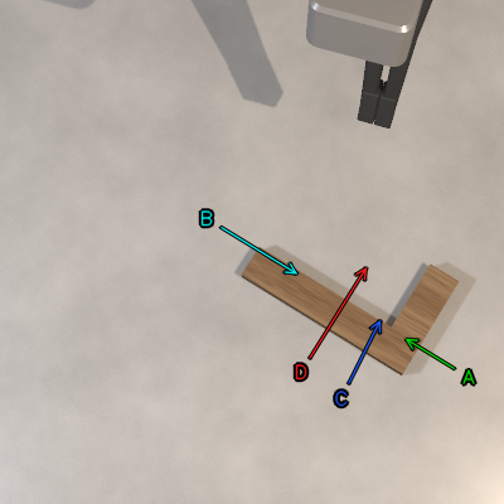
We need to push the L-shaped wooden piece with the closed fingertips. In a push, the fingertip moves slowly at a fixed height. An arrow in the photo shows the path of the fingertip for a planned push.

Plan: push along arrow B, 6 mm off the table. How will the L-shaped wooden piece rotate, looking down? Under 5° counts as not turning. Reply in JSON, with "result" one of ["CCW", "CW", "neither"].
{"result": "neither"}
